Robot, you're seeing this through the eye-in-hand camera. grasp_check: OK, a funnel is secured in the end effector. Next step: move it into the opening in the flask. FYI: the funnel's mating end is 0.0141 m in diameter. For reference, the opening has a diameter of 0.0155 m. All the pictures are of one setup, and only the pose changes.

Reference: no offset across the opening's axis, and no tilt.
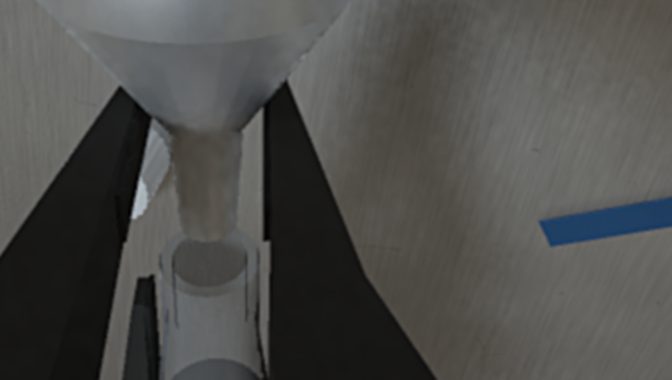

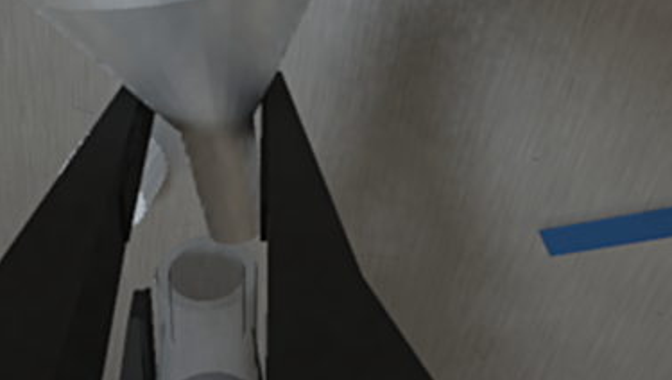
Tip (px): (237, 226)
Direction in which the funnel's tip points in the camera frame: [0.14, 0.92, 0.35]

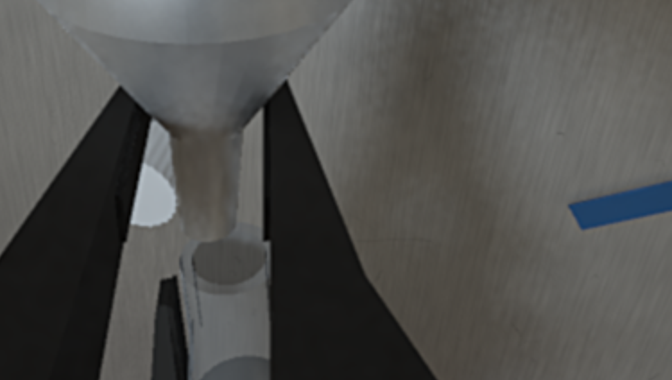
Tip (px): (208, 221)
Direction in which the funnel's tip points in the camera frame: [-0.03, 0.88, 0.47]

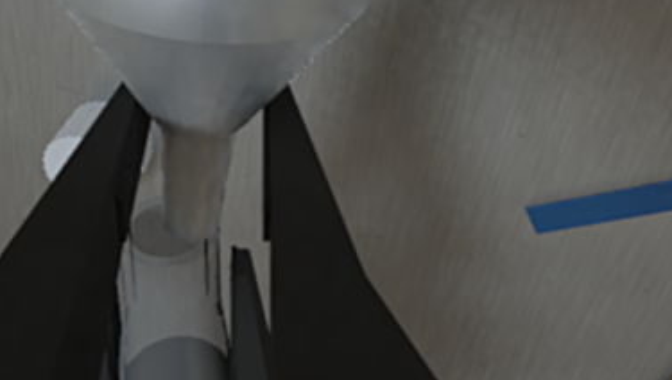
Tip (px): (191, 221)
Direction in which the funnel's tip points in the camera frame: [-0.12, 0.88, 0.45]

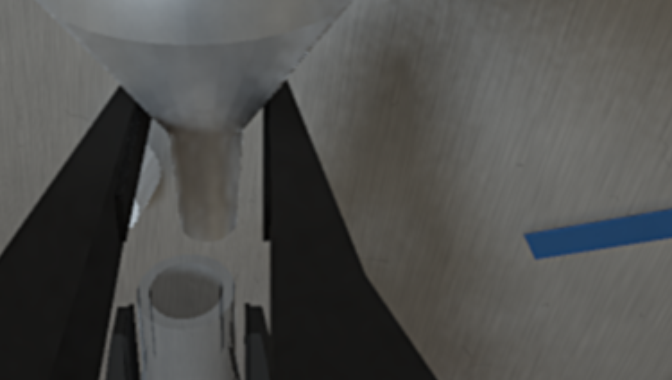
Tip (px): (208, 221)
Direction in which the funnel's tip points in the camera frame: [-0.03, 0.88, 0.47]

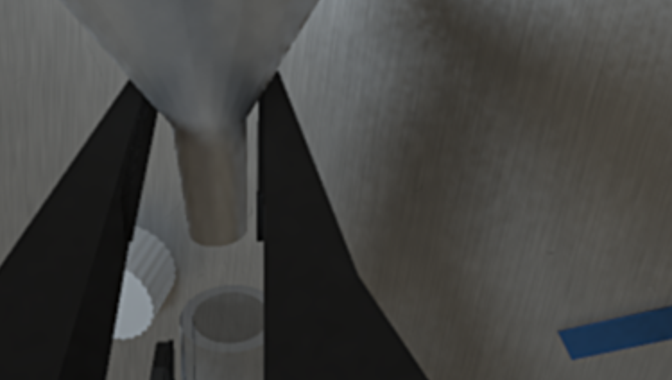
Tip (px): (218, 230)
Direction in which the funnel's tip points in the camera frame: [0.04, 0.95, 0.30]

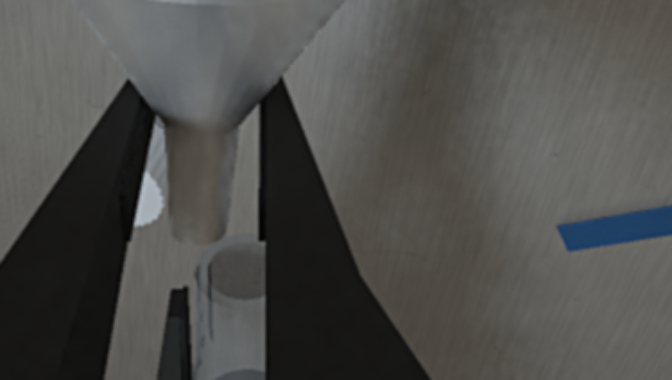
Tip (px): (198, 227)
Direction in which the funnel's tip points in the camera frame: [-0.07, 0.93, 0.36]
